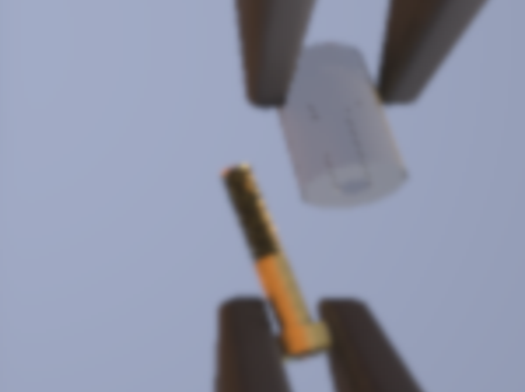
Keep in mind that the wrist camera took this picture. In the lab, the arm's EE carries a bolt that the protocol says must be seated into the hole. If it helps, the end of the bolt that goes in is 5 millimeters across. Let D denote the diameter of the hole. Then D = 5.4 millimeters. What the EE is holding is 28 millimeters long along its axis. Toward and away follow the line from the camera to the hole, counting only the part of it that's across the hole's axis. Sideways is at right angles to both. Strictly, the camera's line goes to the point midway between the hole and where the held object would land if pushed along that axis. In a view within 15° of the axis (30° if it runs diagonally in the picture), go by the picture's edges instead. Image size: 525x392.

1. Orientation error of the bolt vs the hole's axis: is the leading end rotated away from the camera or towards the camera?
towards
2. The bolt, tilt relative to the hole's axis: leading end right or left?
left
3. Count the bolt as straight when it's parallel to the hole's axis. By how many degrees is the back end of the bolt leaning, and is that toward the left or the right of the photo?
7°, toward the right.
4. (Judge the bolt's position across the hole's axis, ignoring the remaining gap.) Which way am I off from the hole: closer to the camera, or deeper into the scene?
Closer to the camera.
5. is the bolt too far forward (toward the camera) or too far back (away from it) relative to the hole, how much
too far forward, 20.0 mm
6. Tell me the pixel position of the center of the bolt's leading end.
[234, 170]
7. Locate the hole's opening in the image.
[353, 186]
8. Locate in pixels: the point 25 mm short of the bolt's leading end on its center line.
[300, 337]
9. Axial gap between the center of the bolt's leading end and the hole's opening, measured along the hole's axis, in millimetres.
2.4 mm
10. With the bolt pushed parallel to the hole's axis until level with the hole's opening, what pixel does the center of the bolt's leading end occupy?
[231, 156]
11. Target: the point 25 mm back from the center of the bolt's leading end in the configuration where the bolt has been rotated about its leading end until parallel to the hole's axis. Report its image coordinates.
[274, 336]
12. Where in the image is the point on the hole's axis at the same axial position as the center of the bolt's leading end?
[358, 200]
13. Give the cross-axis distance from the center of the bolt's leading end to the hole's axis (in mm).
26.0 mm
